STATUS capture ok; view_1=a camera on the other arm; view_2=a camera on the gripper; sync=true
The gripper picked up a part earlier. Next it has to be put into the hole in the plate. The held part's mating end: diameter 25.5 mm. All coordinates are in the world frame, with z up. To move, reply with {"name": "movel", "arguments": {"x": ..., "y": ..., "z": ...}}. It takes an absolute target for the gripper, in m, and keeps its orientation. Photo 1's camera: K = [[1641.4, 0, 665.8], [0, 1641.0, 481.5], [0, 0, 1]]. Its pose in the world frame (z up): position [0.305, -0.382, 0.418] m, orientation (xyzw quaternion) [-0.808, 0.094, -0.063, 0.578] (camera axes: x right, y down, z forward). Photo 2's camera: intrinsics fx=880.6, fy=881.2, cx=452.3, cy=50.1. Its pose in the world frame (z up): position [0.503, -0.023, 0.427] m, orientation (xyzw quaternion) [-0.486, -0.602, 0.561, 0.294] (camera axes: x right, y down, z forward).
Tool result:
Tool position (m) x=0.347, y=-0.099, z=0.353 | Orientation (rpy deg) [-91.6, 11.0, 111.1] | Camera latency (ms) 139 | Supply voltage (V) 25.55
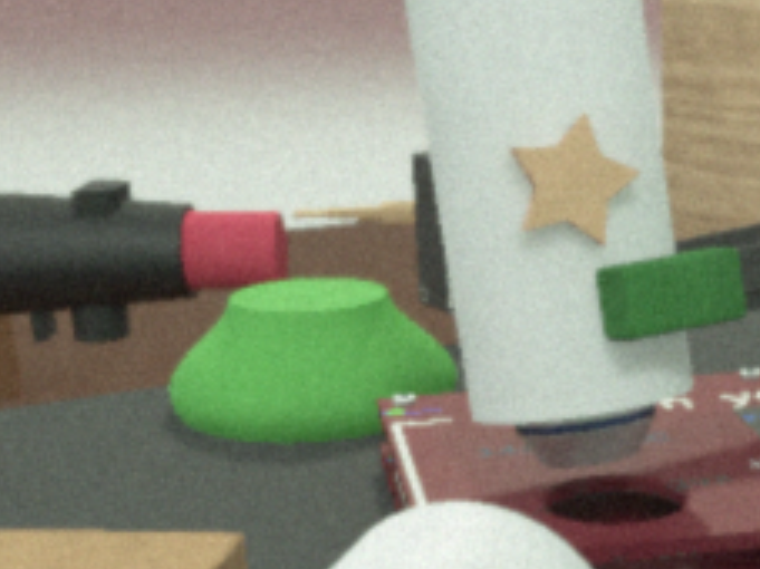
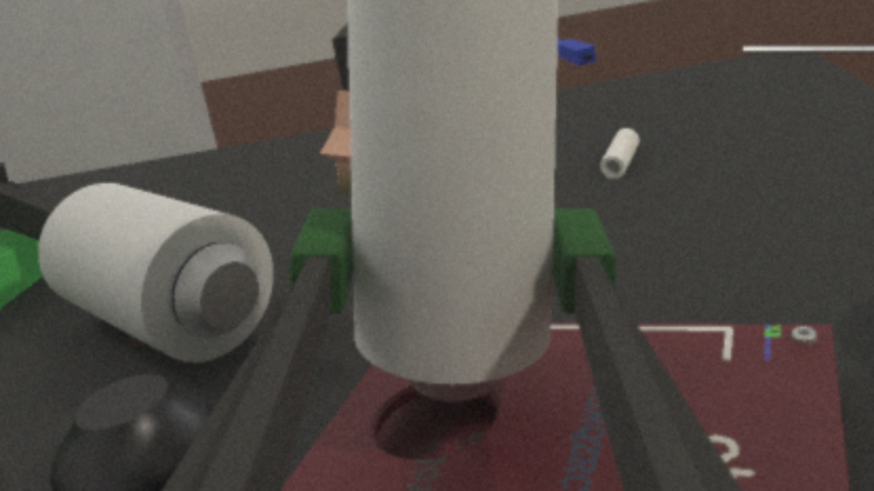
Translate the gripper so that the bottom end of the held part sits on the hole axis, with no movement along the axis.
{"name": "movel", "arguments": {"x": 0.350, "y": -0.103, "z": 0.353}}
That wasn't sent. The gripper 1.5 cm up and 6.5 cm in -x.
{"name": "movel", "arguments": {"x": 0.282, "y": -0.099, "z": 0.368}}
